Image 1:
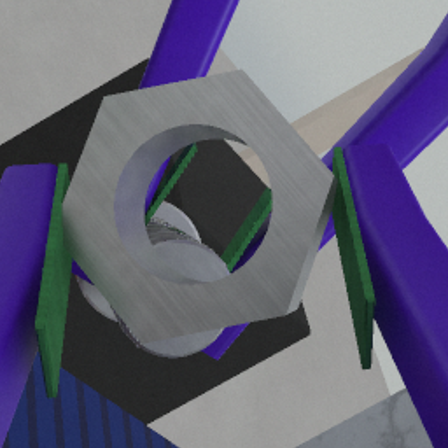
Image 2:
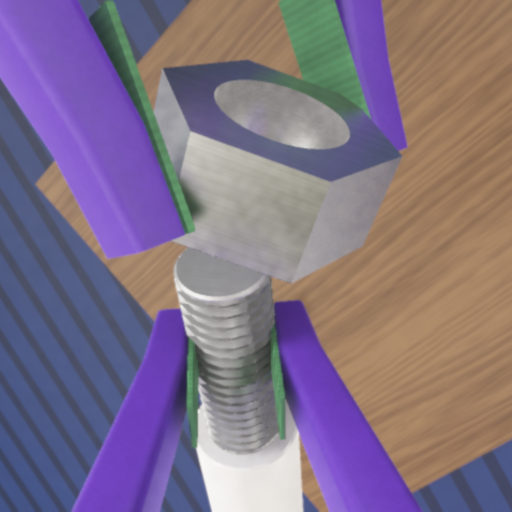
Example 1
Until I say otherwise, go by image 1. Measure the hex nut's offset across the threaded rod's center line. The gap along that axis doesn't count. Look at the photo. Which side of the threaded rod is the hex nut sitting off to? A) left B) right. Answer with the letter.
B
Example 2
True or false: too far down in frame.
False
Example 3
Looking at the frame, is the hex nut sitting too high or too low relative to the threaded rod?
Too high
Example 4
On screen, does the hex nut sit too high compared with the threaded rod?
Yes
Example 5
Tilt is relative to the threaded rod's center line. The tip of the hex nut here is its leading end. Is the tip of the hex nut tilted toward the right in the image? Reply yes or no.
yes
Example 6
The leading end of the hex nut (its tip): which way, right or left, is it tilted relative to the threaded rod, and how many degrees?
Right, 19°
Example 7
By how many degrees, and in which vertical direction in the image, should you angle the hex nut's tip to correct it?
7° up
